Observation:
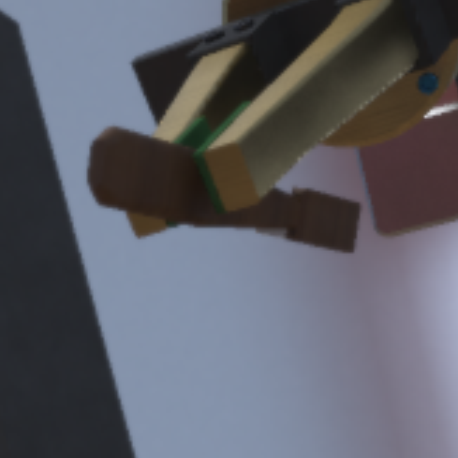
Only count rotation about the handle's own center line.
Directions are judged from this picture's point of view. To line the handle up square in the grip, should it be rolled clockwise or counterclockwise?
counterclockwise
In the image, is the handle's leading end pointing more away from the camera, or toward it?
toward
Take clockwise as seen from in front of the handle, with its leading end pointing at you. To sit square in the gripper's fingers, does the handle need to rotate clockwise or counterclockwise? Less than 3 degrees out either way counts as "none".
counterclockwise
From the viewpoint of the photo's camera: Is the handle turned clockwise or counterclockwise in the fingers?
clockwise
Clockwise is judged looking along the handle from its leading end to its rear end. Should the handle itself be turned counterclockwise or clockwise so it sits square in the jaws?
counterclockwise
